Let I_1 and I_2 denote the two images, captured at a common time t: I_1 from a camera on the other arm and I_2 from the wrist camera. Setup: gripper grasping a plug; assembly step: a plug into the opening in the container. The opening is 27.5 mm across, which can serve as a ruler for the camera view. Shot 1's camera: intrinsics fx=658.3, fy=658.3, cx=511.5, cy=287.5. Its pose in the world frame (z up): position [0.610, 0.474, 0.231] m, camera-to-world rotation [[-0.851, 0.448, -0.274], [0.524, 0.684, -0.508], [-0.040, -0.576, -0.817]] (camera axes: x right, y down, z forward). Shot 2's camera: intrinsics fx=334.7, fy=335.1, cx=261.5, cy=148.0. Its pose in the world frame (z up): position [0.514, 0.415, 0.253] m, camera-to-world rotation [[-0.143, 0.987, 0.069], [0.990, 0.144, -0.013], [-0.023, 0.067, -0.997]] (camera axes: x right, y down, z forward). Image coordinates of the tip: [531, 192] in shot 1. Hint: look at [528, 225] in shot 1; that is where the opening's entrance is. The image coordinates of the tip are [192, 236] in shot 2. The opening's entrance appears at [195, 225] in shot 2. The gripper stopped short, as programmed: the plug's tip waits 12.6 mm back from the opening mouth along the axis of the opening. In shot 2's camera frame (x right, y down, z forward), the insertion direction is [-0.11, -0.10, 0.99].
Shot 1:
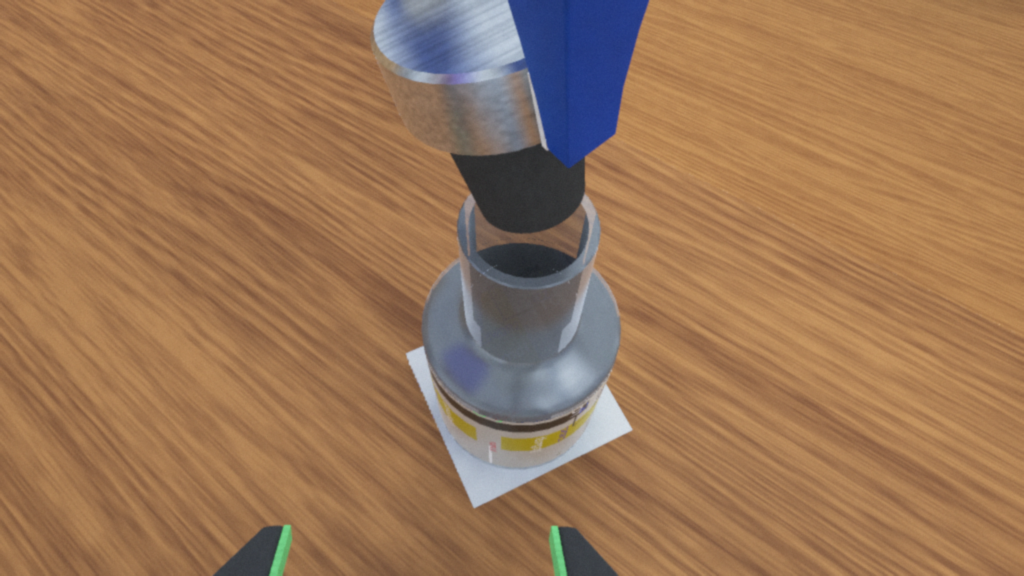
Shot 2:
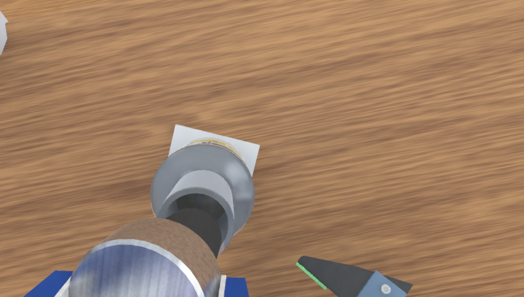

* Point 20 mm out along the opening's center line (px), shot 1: [533, 169]
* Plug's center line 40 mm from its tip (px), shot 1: [487, 21]
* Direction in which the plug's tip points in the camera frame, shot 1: [0.20, 0.58, 0.79]
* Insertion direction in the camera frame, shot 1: [-0.02, 0.47, 0.88]
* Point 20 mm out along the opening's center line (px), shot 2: [190, 243]
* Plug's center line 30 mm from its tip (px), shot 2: [157, 280]
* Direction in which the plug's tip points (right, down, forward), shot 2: [0.14, -0.18, 0.97]
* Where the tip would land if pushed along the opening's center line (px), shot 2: [195, 225]
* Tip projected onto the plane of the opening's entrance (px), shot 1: [528, 225]

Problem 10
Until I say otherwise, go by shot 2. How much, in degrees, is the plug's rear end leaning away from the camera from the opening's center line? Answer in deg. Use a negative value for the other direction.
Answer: 8

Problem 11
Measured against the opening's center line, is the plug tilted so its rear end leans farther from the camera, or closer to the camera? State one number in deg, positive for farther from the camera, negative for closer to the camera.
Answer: 8
